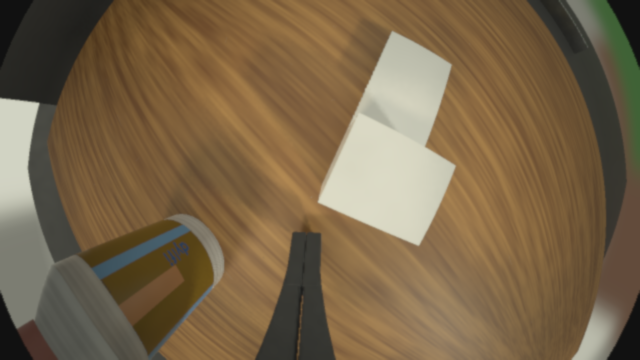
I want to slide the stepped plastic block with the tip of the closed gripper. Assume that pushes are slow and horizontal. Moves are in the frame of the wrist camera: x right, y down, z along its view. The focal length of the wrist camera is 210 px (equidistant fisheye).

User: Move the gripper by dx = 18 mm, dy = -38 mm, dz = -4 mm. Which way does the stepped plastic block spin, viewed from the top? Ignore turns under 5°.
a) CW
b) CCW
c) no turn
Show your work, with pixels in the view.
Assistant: The push goes from (307, 239) to (342, 167).
In the view, it goes mostly up.
The center of mass is at (388, 141). Projected to the push's height, it's at (383, 142).
The push's line passes left of the center of mass.
Pushing up, left of the center of mass, turns it clockwise.
Answer: a
